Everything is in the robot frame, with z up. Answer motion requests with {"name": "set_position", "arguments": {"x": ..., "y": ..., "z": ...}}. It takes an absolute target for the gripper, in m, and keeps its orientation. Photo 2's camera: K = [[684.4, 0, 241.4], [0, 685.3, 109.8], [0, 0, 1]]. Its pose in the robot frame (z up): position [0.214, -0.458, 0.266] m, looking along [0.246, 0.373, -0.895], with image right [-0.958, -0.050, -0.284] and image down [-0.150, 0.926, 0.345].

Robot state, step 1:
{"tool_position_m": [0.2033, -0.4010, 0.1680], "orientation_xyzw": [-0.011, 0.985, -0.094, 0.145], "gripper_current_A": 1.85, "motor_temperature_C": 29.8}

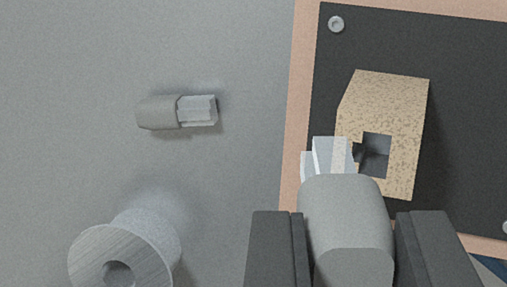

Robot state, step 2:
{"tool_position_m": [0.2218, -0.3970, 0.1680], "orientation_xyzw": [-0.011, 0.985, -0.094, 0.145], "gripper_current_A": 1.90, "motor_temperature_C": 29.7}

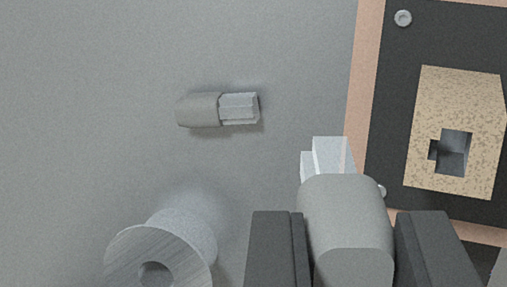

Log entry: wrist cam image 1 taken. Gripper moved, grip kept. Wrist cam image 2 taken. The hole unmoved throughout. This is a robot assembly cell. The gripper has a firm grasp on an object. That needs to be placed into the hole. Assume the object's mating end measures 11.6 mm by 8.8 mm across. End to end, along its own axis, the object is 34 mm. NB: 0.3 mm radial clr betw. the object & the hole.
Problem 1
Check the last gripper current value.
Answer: 1.90 A
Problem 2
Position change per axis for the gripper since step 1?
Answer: [0.0185, 0.0040, 0.0000]
